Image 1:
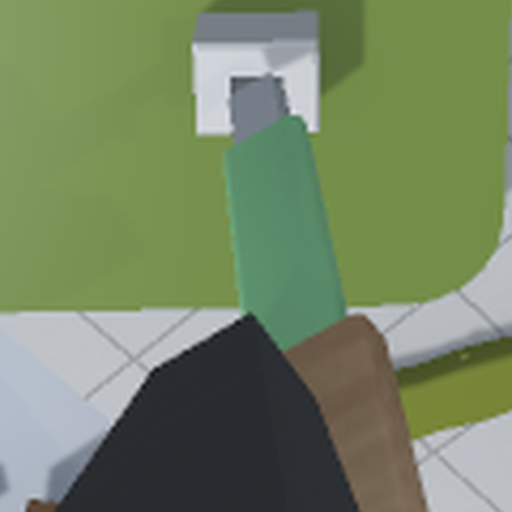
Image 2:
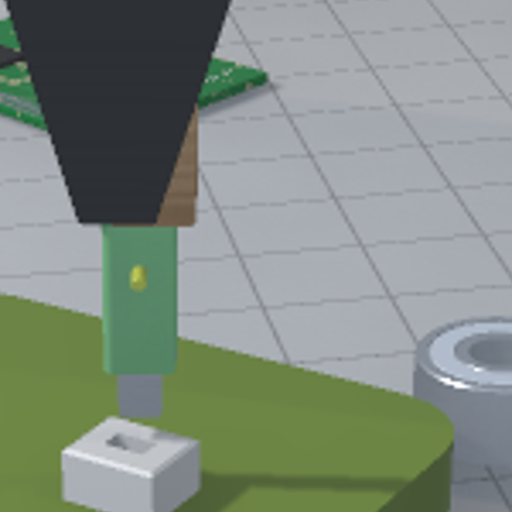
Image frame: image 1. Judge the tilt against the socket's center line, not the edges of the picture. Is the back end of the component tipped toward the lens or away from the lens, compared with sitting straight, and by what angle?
Away from the lens, 11.0°

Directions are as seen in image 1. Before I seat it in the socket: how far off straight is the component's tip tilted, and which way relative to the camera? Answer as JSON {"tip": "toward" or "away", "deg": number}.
{"tip": "toward", "deg": 11.0}

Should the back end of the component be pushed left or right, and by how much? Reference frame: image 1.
Left, 9.6°

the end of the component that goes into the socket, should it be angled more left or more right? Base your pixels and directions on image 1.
right

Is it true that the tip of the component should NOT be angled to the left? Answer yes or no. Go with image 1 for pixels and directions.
yes

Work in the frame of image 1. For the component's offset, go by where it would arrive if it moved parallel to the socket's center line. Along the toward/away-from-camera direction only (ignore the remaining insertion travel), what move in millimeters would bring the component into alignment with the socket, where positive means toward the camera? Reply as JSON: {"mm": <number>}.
{"mm": -1.8}

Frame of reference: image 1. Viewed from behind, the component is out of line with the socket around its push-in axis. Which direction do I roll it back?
Clockwise

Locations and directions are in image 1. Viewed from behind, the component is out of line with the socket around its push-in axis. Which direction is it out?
Counterclockwise
